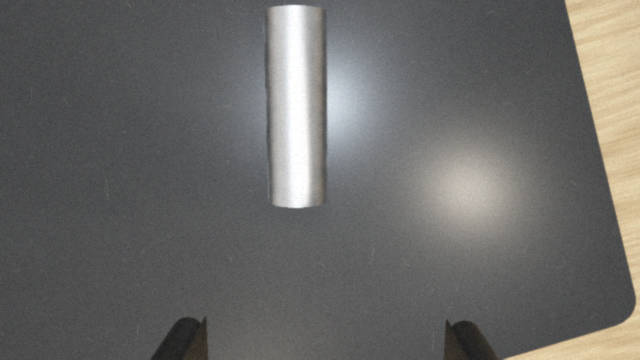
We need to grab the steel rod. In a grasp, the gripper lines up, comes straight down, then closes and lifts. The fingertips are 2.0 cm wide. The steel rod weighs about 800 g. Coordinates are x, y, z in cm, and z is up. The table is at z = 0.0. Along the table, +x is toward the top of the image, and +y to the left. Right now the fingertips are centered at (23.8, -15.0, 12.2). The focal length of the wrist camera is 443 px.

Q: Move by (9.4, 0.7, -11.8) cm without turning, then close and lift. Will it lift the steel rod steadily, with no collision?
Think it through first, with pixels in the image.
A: Open fingertips: (241, 91) and (388, 92)
Their height above the table: 0.4 cm
Way in: clear.
The fingers overlap it by 3.1 cm from their tips.
Width at the pads: 3.5 cm
Once gripped, the pads press on it head-on.
Weight: about 800 g
Center of mass: (296, 109), 1.0 cm horizontally from the middle of where it's gripped
The pads can hold that.
Answer: Yes.

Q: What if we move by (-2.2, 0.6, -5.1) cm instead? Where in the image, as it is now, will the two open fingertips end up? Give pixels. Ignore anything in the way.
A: (224, 327) and (402, 329)

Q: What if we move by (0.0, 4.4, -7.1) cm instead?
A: (160, 269) and (325, 271)

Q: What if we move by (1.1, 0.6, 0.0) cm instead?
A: (190, 312) and (429, 315)

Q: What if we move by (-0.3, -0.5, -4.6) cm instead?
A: (244, 295) and (429, 297)
